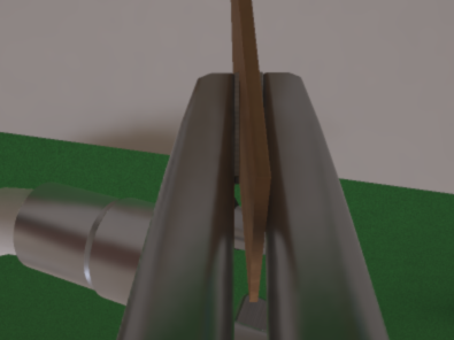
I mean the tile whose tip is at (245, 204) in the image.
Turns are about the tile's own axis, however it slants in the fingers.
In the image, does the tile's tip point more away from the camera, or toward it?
Away
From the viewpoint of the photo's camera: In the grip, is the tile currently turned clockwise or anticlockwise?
Anticlockwise
